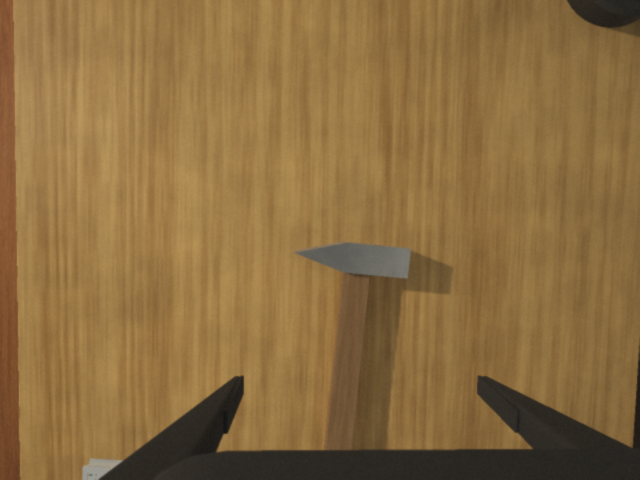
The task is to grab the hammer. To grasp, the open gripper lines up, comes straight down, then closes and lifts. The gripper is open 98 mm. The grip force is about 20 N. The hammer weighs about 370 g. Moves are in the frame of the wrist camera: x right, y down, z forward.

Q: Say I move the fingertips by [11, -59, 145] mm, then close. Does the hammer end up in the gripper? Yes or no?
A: No

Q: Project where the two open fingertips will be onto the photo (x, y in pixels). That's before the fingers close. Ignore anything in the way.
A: [295, 241] and [411, 242]

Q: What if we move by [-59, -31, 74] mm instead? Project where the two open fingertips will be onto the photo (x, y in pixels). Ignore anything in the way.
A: [177, 286] and [331, 286]

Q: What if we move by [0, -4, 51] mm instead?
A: [264, 339] and [435, 340]

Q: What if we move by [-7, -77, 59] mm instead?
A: [255, 211] and [420, 213]

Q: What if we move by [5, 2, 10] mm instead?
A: [260, 379] and [477, 379]
